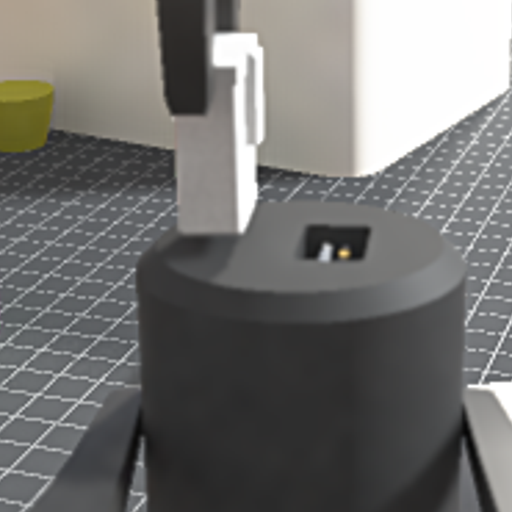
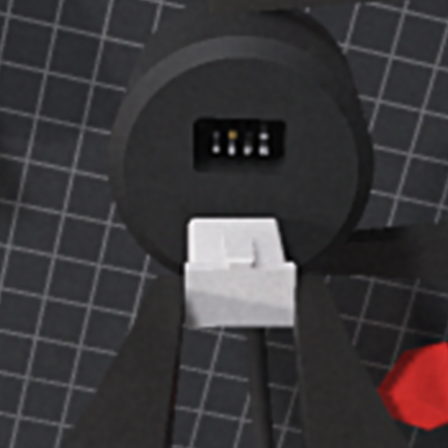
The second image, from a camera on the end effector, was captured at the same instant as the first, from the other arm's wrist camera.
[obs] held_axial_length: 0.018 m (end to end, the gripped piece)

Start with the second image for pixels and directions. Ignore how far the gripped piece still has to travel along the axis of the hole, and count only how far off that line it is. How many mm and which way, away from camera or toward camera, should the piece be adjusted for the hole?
12 mm toward the camera.
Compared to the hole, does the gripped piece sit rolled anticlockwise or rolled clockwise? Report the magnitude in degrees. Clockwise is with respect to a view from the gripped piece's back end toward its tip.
1° anticlockwise
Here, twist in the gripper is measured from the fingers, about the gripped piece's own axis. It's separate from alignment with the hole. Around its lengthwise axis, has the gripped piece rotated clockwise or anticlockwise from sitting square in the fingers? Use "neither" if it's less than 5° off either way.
neither
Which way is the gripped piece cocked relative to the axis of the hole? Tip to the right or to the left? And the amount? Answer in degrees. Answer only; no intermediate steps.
3° left
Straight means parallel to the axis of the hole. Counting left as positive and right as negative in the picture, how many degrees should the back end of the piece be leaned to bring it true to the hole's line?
3°
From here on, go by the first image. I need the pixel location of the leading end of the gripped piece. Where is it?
(218, 216)
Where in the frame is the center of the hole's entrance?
(333, 242)
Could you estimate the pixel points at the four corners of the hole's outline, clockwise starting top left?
(305, 224), (372, 226), (364, 261), (291, 259)
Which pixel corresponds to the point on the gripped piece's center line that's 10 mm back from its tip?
(214, 124)
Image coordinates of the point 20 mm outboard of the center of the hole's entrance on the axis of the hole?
(332, 50)
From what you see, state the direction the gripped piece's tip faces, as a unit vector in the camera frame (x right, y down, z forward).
[0.02, 0.94, 0.35]
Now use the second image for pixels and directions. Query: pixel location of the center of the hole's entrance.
(239, 146)
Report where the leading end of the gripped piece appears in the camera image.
(233, 242)
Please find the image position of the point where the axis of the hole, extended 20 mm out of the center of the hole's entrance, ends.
(238, 197)
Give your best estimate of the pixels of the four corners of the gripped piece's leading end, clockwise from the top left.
(189, 218), (276, 218), (275, 266), (189, 266)
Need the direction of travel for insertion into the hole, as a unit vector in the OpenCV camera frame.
[0.00, -0.30, 0.95]
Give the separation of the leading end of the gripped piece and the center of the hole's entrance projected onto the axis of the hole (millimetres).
2
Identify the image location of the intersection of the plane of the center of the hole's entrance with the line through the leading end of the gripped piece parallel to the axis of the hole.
(233, 236)
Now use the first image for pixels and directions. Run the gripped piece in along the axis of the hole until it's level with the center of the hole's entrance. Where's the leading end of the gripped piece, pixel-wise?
(219, 237)
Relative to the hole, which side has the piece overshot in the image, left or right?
Left
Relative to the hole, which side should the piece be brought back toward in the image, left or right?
Right
